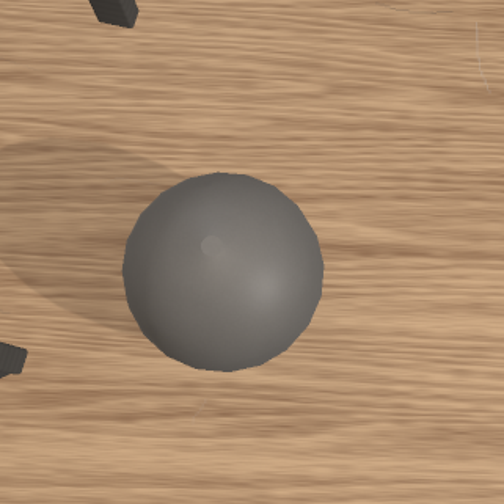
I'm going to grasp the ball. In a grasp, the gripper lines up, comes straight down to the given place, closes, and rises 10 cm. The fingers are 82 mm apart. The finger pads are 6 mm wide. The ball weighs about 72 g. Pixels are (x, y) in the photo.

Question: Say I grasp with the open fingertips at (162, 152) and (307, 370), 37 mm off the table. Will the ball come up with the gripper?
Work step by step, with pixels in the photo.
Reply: Way in: clear.
The fingers overlap it by 25 mm from their tips.
Width at the pads: 58 mm
Once gripped, the pads press on it about 10° from head-on.
Weight: about 72 g
Center of mass: (224, 272), 5 mm horizontally from the middle of where it's gripped
The pads can hold that.
Answer: Yes
